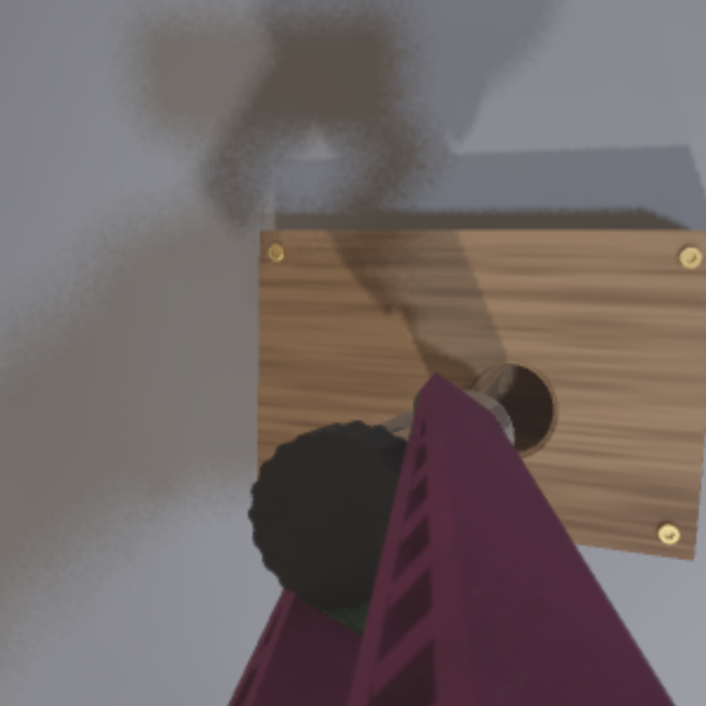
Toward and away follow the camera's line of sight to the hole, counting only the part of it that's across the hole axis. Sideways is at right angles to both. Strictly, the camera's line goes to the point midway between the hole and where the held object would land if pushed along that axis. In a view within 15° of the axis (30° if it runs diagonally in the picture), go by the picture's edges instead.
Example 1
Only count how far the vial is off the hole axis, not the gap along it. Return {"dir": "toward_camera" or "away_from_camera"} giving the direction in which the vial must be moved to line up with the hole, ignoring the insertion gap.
{"dir": "toward_camera"}
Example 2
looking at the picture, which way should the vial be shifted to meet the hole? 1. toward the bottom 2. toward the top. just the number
2
